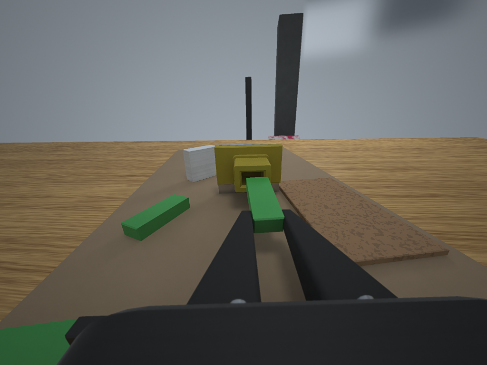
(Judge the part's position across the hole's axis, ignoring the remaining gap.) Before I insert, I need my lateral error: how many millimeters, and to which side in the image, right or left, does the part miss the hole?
3.0 mm, right
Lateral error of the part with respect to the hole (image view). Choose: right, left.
Right
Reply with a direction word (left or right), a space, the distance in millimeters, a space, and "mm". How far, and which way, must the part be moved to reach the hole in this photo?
left 3.0 mm
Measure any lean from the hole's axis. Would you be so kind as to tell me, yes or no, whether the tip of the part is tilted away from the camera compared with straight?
No
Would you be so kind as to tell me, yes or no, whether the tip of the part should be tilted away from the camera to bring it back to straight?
Yes
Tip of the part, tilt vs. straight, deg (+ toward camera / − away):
6.4°
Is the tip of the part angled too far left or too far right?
Too far left
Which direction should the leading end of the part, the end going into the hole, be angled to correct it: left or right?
right
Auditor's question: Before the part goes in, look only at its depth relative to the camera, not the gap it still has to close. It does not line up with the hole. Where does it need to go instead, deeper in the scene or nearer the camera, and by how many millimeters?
Nearer the camera, 2.9 mm
